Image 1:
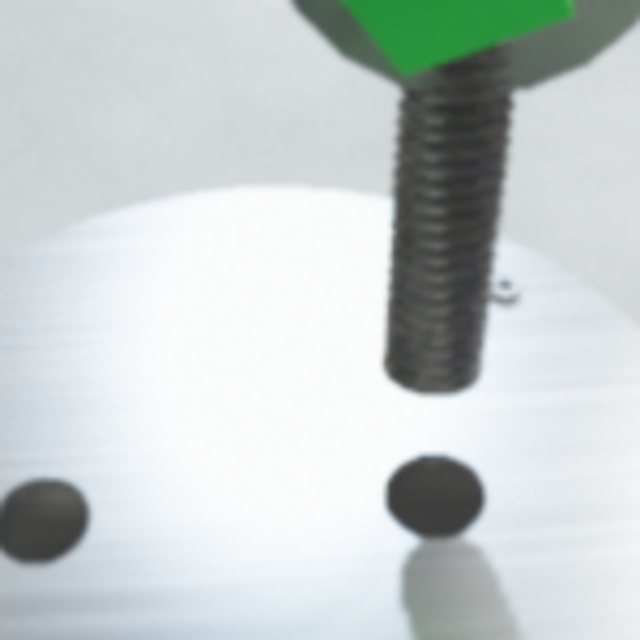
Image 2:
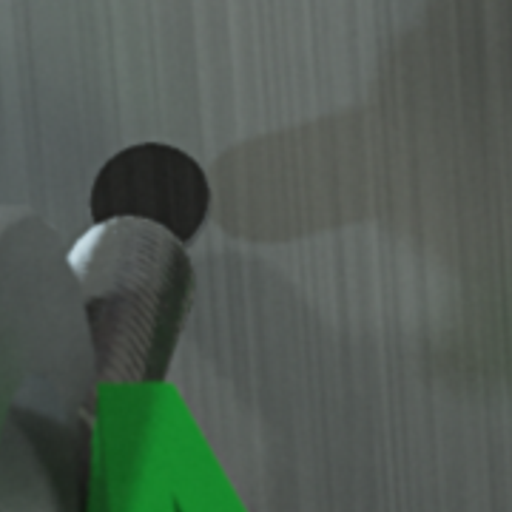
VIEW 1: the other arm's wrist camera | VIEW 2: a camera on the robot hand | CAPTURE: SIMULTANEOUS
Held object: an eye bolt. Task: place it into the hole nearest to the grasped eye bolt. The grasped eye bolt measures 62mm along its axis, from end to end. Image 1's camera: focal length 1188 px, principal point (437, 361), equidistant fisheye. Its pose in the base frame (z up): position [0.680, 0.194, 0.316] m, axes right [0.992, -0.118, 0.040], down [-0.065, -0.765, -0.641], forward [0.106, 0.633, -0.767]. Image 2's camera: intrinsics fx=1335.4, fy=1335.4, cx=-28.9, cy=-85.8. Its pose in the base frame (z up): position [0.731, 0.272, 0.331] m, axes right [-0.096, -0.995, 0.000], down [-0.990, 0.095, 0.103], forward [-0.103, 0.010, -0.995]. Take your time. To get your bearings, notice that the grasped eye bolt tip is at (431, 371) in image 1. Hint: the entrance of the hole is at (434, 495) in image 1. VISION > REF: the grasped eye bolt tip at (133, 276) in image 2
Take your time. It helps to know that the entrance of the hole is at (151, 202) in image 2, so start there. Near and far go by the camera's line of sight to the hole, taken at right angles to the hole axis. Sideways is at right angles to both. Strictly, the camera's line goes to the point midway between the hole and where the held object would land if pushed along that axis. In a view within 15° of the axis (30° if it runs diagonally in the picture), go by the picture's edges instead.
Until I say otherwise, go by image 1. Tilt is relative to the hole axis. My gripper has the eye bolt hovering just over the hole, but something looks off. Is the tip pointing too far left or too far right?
Too far left.

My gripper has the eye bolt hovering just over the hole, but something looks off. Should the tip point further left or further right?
Further right.

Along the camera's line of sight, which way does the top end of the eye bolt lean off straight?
Away from the camera

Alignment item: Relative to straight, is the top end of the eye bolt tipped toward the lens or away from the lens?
The top end is tipped 16° away from the lens.

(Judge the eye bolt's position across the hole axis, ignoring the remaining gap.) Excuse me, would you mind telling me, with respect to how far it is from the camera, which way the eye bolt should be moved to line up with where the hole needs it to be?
Nearer the camera

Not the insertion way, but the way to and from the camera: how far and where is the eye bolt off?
3.4 mm too far from the camera
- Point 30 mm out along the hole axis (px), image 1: (448, 294)
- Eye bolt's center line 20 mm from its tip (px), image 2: (82, 374)
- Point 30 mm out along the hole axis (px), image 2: (210, 343)
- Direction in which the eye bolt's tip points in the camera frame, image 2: [0.28, -0.05, 0.96]
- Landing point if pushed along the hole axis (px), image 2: (112, 211)
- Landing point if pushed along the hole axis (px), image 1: (425, 467)

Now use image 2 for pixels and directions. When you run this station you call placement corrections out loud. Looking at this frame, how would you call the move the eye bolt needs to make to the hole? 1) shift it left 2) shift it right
2

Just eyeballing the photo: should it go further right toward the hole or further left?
It should go further right.
